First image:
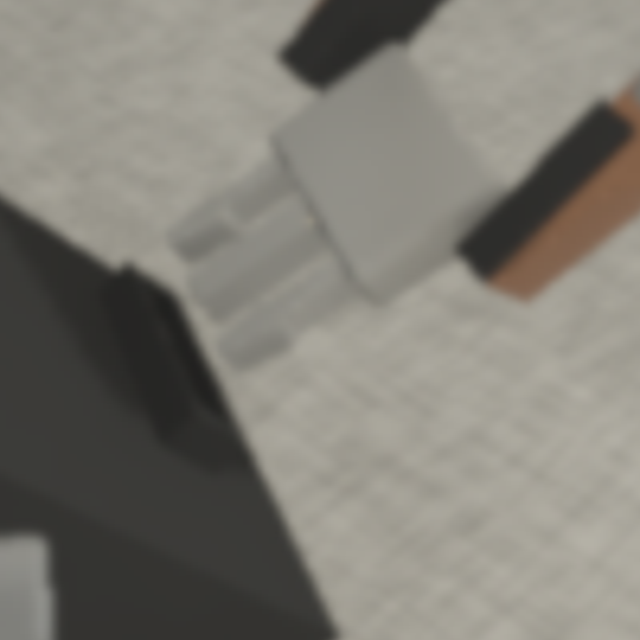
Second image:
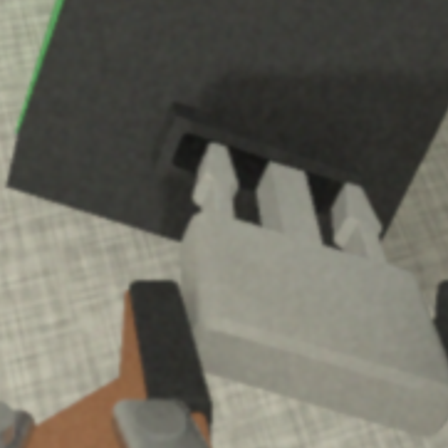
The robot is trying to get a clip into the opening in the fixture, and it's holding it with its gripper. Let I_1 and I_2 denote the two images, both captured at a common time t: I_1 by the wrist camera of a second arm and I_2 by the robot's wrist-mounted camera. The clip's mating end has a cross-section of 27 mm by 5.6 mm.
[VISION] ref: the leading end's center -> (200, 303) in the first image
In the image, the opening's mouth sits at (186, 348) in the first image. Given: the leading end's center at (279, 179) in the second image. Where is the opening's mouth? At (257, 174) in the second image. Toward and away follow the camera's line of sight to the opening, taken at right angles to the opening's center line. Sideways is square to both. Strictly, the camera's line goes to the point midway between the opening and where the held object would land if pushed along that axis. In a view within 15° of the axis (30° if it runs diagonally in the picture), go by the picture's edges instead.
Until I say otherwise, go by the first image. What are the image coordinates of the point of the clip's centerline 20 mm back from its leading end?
(330, 212)
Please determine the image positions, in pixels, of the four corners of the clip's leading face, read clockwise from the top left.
(162, 233), (184, 256), (241, 377), (218, 355)
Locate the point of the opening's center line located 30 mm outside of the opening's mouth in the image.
(356, 186)
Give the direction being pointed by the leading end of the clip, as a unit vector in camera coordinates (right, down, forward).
[-0.79, 0.54, 0.30]
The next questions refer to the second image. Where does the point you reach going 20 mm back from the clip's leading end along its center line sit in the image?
(298, 270)
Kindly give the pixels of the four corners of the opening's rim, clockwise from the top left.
(183, 130), (345, 183), (329, 216), (169, 165)
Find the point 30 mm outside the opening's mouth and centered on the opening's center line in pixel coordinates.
(303, 282)
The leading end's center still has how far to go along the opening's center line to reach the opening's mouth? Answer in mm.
5.8 mm
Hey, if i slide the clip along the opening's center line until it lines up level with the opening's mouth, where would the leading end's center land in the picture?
(271, 162)
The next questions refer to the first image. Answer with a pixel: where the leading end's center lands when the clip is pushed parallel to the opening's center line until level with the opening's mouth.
(169, 332)
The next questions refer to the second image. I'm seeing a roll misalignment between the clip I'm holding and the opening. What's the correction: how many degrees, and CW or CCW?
2.4° CW
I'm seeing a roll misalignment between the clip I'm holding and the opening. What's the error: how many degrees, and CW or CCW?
2.4° CCW
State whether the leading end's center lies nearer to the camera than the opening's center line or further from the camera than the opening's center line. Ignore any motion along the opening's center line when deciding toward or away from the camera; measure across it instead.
Nearer
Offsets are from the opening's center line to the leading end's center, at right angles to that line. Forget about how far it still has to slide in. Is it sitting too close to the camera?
Yes
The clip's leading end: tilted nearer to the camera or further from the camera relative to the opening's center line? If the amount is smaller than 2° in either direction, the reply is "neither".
Nearer
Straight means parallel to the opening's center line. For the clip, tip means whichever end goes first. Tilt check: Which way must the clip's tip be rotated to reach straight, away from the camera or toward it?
The tip must be rotated 6.5° away from the camera.
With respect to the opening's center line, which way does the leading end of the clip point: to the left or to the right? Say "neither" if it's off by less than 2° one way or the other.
Right
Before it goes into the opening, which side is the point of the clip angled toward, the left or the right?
It's angled toward the right.
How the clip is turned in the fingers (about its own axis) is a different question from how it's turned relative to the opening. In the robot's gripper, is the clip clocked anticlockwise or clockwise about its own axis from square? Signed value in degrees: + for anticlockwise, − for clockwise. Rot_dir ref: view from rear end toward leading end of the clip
-15.1
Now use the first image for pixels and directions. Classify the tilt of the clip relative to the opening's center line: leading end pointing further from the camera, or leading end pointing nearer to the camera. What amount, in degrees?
5.7° nearer
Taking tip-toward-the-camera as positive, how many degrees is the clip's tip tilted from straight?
5.7 degrees
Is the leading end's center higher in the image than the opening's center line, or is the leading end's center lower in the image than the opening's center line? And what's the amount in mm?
3.0 mm higher
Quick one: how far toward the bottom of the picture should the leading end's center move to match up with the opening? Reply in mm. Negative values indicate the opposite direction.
3.0
